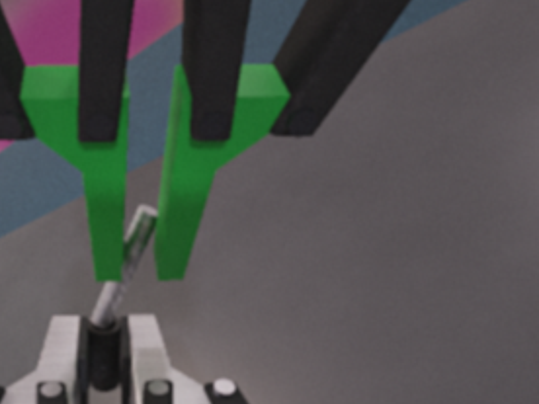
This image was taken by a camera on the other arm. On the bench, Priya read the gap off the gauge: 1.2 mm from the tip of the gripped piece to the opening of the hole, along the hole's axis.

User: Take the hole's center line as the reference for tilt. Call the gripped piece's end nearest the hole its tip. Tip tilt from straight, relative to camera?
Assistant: 6° toward the camera.

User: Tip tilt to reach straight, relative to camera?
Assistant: 6° away from the camera.

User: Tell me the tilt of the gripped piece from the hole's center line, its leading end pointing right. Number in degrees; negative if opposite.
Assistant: -22

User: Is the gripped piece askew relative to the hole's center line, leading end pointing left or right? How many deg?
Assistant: 22° left
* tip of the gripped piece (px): x=100, y=321
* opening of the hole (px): x=104, y=323
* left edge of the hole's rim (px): x=92, y=323
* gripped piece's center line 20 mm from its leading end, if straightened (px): x=99, y=259
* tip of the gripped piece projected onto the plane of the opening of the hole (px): x=100, y=325
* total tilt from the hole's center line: 22°
